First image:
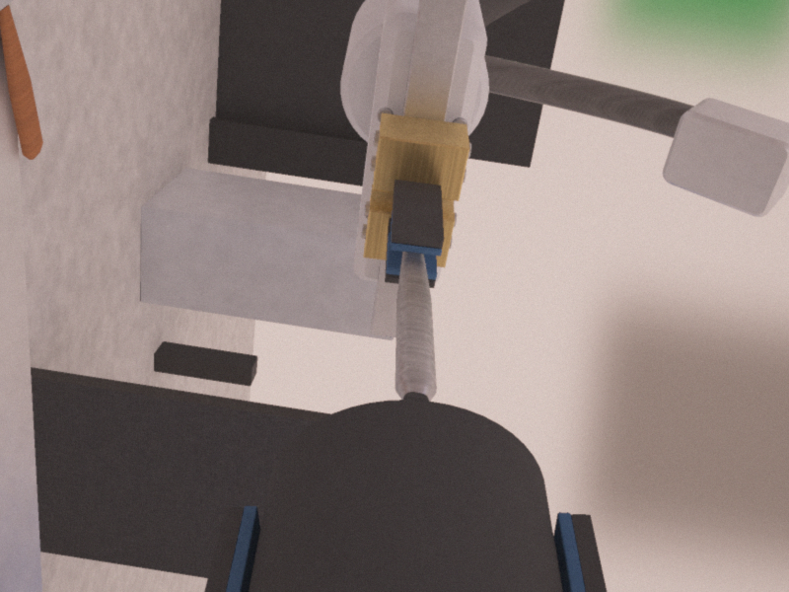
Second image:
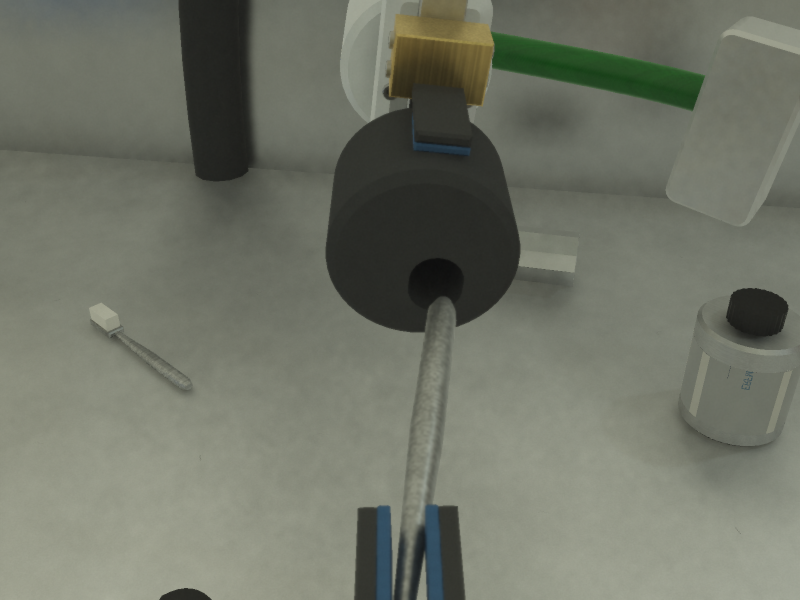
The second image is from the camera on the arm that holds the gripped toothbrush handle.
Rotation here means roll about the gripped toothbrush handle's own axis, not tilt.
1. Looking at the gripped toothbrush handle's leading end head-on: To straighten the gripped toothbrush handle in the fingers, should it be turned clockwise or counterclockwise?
counterclockwise
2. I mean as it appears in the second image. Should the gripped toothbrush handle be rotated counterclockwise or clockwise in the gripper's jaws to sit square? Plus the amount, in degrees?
clockwise, 5°
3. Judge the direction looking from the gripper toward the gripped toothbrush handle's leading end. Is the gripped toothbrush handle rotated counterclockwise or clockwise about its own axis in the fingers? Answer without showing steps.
counterclockwise
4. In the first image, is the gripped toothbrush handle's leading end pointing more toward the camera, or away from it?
toward
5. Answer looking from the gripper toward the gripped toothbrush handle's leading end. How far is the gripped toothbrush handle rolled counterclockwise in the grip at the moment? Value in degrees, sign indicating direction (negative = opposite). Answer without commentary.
5
